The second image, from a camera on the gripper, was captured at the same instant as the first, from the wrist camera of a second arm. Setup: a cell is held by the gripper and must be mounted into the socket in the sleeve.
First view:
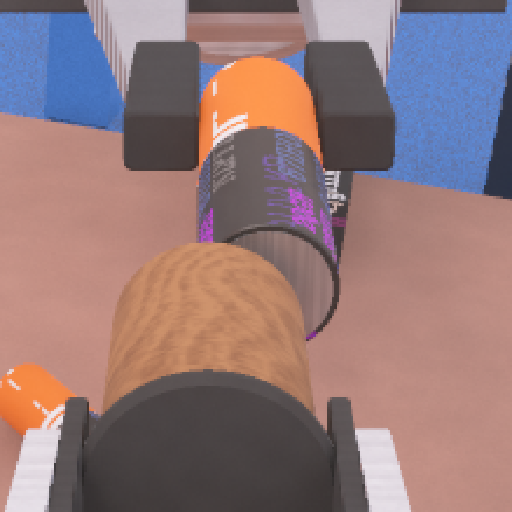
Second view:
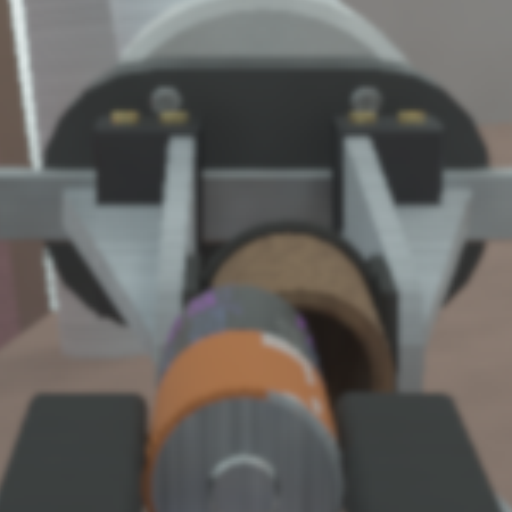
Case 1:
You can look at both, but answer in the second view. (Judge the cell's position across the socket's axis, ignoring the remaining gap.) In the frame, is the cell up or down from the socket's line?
It's up from the line in the frame.
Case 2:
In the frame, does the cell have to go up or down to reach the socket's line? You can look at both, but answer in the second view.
It has to go down in the frame.
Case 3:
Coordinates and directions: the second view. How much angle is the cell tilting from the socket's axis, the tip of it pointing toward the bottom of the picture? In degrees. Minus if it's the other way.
3
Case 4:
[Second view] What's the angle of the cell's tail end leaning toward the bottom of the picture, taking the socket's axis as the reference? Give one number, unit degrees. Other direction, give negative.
-3
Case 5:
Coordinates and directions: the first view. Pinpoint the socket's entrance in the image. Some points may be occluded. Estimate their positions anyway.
(208, 331)
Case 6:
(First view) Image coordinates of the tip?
(268, 291)
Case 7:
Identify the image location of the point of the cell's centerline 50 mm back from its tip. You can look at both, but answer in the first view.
(256, 111)
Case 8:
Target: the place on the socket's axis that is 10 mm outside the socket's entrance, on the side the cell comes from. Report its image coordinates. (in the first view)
(208, 291)
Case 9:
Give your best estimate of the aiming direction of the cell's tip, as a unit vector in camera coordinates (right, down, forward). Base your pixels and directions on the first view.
[0.00, 0.52, -0.85]
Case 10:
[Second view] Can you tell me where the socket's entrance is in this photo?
(298, 382)
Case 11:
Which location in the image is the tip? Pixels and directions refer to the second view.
(238, 357)
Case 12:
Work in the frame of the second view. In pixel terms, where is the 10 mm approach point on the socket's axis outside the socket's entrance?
(303, 409)
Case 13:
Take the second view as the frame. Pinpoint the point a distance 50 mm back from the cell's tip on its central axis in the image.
(243, 487)
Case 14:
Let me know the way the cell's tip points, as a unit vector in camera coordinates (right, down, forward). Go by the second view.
[0.00, -0.20, 0.98]
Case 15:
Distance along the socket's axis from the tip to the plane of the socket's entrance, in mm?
3 mm
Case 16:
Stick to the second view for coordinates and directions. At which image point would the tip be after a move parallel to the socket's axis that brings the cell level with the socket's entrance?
(238, 351)
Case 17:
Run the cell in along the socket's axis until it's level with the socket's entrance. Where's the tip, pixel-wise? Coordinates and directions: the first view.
(269, 301)
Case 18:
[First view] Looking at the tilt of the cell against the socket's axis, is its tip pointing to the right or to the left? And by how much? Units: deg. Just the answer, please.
0°
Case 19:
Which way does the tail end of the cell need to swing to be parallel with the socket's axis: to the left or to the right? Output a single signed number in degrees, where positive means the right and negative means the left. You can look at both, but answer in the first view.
0
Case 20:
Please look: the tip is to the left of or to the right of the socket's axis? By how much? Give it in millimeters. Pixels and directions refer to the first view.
Right, 6 mm
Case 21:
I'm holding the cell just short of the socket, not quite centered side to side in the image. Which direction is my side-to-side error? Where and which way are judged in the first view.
Rightward.
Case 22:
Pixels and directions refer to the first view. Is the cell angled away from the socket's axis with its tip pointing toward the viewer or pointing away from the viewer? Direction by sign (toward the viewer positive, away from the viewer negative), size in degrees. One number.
-3
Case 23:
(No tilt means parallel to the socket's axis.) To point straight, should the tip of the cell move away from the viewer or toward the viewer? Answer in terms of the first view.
toward
